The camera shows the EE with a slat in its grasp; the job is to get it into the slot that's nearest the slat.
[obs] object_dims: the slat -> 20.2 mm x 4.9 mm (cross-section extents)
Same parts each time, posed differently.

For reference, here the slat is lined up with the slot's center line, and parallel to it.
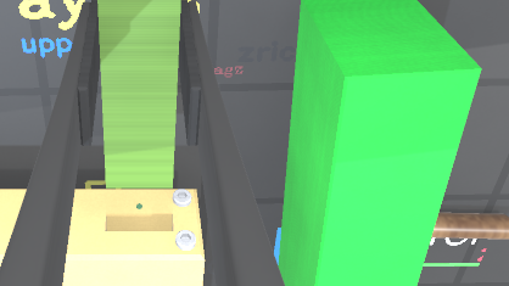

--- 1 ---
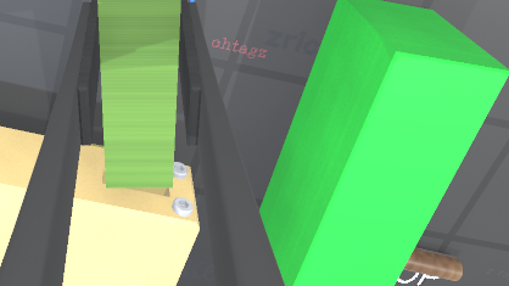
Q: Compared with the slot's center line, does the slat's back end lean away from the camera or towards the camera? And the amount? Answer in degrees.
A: 10° towards

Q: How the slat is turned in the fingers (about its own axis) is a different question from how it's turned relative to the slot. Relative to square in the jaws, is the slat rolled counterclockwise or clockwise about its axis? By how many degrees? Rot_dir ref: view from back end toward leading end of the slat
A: 0°

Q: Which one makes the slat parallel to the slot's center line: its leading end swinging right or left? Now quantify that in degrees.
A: 13° left

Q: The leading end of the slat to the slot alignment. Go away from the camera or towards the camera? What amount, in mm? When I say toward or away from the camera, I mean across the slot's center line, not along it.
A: 3.6 mm away
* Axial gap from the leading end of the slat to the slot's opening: 3.7 mm

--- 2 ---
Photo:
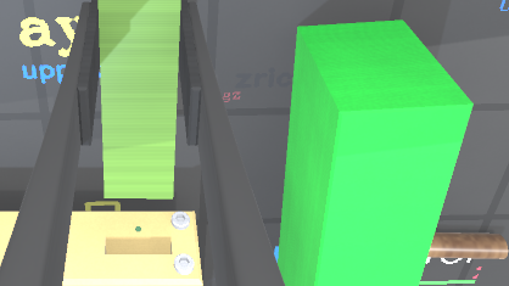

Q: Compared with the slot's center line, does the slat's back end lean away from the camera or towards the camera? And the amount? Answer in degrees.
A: 5° away

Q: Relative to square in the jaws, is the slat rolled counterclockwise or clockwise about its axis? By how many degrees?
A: 0°

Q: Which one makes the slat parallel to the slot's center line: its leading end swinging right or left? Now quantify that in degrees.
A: 0°

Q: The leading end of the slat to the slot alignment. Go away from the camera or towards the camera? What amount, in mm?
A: 2.6 mm away
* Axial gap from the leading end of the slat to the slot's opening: 27.6 mm
